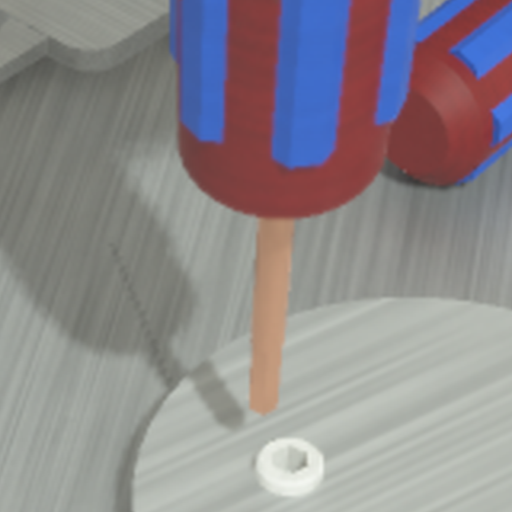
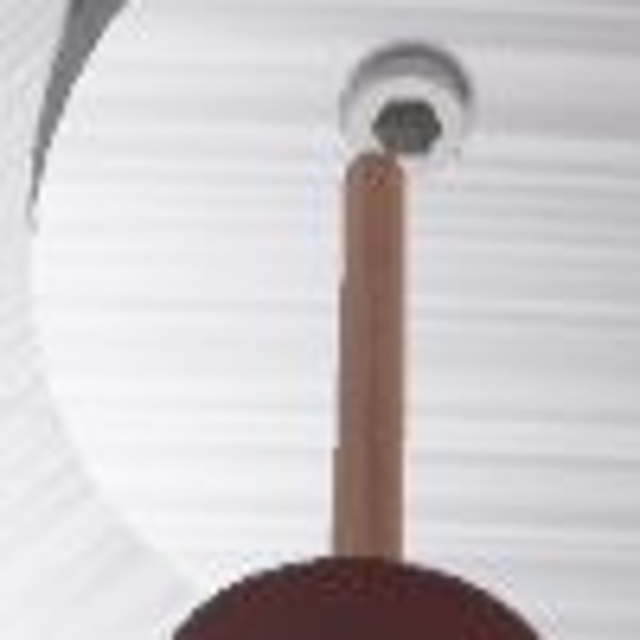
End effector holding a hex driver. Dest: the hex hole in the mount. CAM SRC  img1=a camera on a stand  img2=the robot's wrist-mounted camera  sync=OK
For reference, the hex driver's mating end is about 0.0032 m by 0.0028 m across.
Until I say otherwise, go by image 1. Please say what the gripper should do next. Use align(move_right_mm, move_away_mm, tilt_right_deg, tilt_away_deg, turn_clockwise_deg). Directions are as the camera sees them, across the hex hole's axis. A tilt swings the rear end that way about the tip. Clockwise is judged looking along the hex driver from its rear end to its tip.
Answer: align(3.1, 0.3, -1, 11, -3)
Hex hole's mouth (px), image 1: [289, 459]
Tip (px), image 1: [262, 403]
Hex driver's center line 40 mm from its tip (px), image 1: [284, 109]
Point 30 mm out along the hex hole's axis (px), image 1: [307, 221]
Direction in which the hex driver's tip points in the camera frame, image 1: [0.04, 0.44, 0.90]
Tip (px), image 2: [375, 170]
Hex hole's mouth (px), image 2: [406, 128]
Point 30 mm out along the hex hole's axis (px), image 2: [482, 437]
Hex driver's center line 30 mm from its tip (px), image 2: [364, 585]
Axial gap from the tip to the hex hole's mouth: 8.0 mm
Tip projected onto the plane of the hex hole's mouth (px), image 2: [359, 100]
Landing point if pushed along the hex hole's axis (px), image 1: [259, 460]
